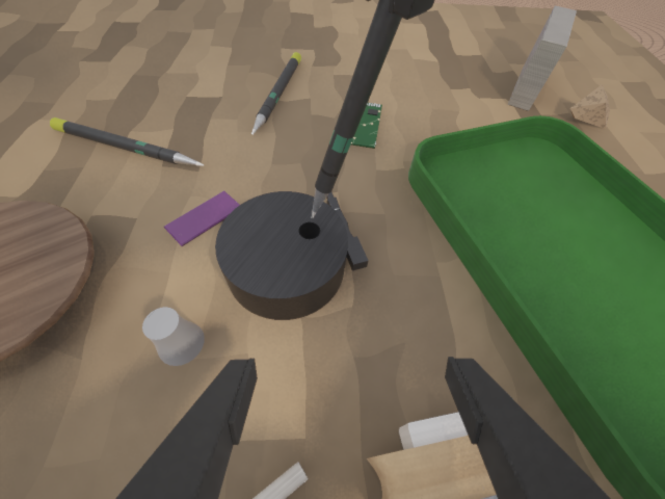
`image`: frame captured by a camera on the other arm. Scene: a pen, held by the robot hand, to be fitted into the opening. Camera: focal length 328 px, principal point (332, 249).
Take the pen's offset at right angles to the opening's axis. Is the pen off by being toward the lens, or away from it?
Away from the lens, 7.2 mm.
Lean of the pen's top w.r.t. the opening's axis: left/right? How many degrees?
Right, 15°
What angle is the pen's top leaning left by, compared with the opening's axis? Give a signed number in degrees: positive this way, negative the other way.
-15
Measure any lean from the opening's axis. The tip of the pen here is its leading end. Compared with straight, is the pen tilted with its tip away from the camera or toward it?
It's tilted with its tip toward the camera.
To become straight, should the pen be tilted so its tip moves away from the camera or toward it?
It should be tilted so its tip moves away from the camera.
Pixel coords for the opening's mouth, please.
(309, 230)
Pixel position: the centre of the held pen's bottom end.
(312, 217)
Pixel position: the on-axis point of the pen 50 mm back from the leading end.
(346, 127)
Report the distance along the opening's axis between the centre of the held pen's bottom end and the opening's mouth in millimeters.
1.2 mm
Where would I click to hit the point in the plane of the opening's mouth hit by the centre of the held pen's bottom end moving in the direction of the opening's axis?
(312, 219)
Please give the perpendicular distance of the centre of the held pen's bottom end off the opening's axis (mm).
7.3 mm
